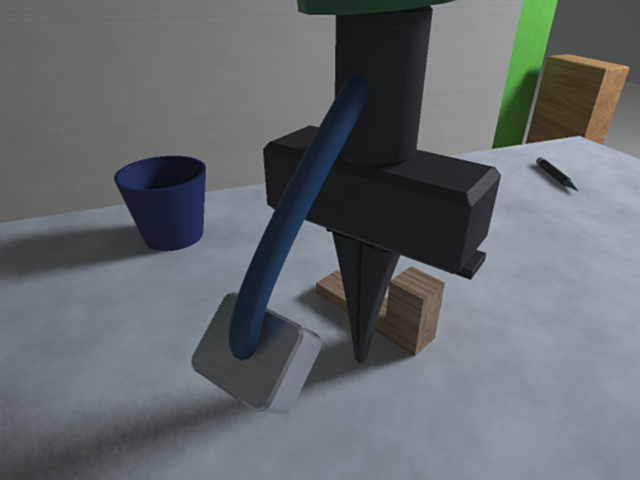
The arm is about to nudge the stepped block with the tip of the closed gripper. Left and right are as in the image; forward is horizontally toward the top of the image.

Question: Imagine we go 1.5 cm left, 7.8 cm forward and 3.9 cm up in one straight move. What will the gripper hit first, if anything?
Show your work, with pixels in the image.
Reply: Path of the gripper's tip: [361, 359] to [338, 257]
Height above the table: 0.7 cm to 4.5 cm
Nothing is in the way.
Answer: Nothing
